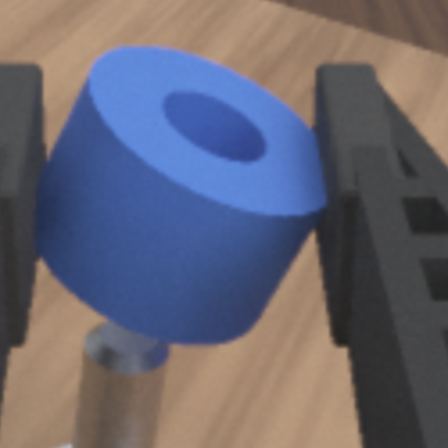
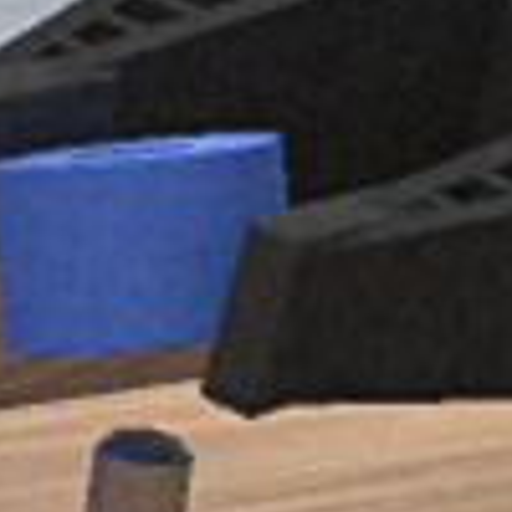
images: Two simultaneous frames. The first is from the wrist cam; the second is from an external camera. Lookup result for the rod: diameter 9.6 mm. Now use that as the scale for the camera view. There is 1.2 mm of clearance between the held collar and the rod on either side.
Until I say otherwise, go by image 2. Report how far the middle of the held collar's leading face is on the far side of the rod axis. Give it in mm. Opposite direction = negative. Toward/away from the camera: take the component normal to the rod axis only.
-0.4
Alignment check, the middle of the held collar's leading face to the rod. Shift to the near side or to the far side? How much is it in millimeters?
0.4 mm to the far side
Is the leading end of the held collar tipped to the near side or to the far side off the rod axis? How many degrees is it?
8.9 deg to the near side
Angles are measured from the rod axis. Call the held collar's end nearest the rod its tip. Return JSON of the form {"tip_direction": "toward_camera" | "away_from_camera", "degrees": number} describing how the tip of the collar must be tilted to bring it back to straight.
{"tip_direction": "away_from_camera", "degrees": 8.9}
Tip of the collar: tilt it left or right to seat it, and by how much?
Left by 14.6°
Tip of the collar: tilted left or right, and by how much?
Right by 14.6°
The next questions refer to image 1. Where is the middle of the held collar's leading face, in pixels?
(145, 254)
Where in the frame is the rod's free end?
(128, 334)
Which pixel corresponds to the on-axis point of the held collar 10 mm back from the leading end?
(183, 183)
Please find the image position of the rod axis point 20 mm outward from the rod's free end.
(149, 182)
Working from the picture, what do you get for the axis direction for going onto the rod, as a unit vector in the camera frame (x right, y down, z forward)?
[-0.13, 0.89, 0.44]
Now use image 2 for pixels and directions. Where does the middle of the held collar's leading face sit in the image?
(151, 334)
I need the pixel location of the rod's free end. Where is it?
(146, 436)
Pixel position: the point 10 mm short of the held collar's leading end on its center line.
(140, 231)
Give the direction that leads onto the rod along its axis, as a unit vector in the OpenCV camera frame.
[-0.18, 0.96, 0.23]
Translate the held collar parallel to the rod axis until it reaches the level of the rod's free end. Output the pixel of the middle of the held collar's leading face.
(135, 436)
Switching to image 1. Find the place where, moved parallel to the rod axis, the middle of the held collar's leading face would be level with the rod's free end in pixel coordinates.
(135, 330)
